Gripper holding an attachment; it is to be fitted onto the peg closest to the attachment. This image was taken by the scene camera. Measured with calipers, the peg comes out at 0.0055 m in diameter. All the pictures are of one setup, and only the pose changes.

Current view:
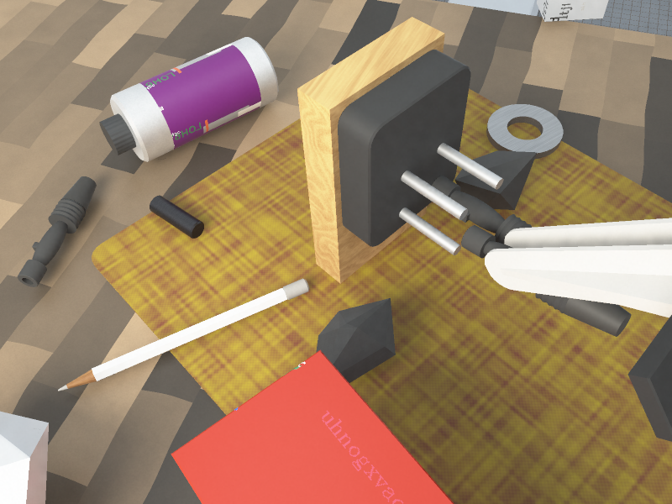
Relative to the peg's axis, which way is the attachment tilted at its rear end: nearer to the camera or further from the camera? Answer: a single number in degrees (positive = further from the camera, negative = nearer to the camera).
-5
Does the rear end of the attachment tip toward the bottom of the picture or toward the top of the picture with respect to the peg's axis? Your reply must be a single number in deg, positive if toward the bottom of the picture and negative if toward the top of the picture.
-4
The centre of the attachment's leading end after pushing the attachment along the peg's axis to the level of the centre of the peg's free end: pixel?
(467, 235)

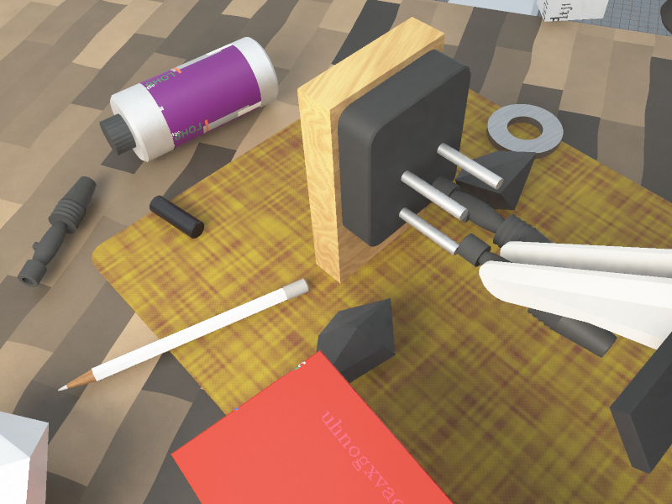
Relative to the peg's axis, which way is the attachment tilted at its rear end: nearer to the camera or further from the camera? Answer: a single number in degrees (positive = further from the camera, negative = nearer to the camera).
2
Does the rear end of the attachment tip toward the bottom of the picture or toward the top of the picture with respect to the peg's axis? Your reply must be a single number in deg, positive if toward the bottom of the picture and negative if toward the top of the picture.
1
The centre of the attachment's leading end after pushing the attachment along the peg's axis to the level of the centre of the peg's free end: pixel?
(464, 243)

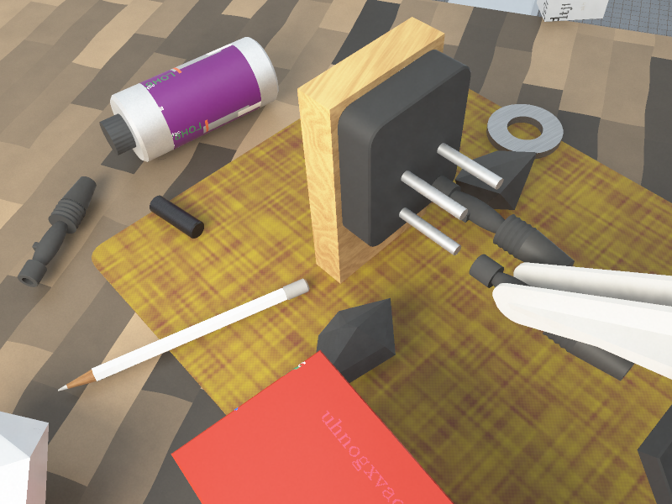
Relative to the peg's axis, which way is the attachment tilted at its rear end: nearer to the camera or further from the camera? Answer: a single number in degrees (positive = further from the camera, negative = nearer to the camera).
0
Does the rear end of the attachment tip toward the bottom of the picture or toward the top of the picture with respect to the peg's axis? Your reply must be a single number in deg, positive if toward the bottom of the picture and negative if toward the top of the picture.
0
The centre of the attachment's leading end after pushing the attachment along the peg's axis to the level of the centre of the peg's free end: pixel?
(457, 250)

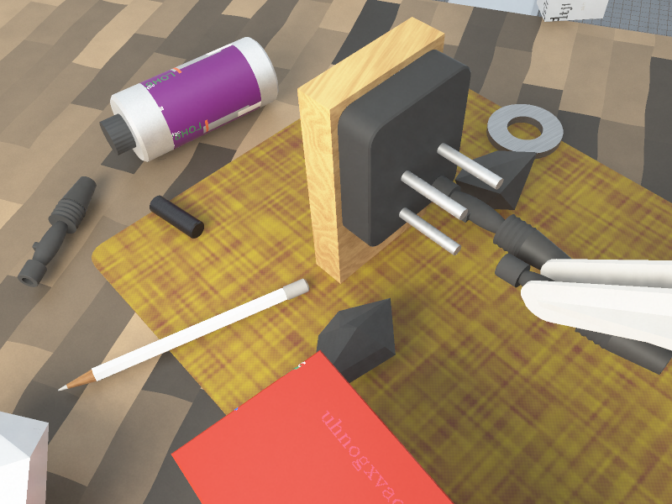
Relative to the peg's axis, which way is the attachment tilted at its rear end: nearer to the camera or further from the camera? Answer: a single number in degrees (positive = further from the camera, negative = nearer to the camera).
-1
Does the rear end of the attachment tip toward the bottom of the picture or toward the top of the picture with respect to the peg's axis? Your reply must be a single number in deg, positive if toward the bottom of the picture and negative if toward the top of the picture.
-3
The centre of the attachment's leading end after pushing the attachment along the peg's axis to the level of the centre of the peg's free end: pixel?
(465, 238)

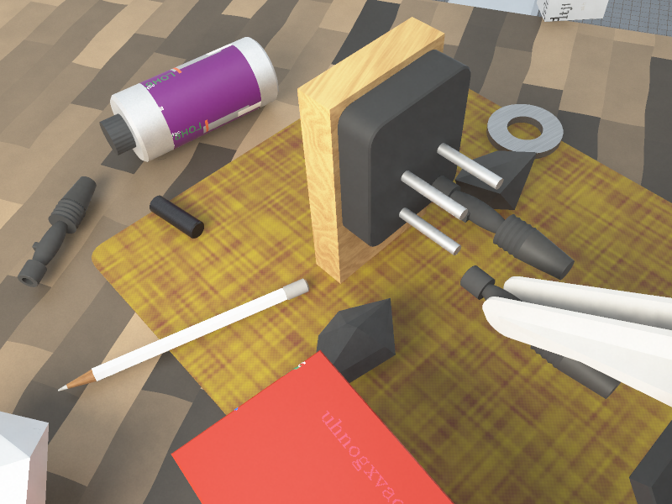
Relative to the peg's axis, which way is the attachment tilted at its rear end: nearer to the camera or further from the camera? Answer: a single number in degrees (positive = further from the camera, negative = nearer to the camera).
-1
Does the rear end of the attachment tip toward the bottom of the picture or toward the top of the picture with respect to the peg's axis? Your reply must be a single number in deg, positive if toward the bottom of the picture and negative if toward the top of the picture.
2
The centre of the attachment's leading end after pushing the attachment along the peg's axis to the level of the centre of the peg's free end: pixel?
(448, 261)
